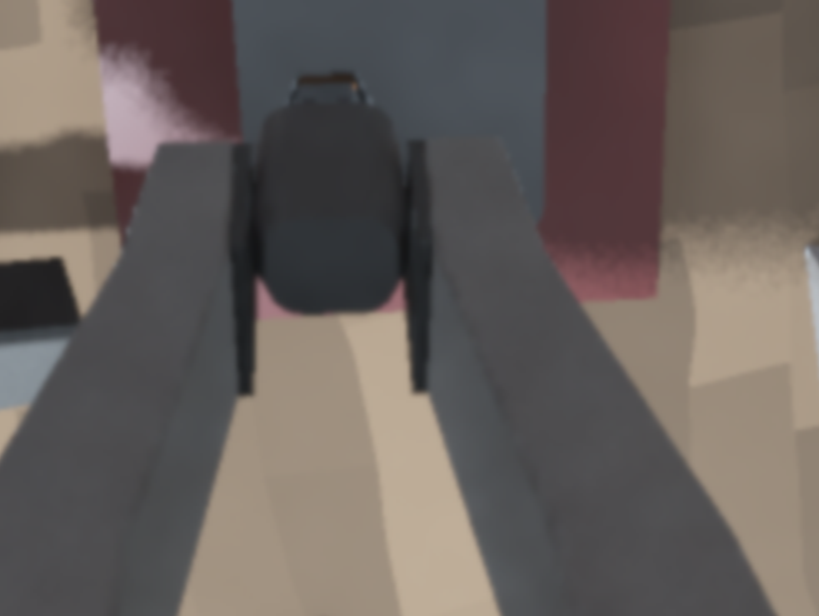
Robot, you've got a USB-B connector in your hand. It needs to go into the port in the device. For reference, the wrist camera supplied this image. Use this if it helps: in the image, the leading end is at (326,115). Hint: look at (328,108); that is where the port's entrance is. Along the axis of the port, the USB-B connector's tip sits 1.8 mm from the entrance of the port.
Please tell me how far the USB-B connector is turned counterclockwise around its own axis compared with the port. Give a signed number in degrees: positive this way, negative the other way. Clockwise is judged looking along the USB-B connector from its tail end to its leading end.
-2
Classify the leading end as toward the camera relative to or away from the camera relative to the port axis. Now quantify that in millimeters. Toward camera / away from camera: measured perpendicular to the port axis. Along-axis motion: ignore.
0 mm
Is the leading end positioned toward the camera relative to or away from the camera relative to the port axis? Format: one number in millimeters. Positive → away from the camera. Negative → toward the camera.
0
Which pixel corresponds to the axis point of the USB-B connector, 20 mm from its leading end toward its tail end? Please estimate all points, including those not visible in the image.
(328,183)
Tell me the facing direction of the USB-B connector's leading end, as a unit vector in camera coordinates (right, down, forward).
[0.01, -0.40, 0.92]
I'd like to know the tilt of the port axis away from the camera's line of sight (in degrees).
20
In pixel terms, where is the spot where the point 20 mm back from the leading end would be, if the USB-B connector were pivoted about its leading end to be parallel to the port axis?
(331,187)
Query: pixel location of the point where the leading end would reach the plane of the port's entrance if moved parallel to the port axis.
(326,109)
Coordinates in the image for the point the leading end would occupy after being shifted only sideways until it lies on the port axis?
(328,114)
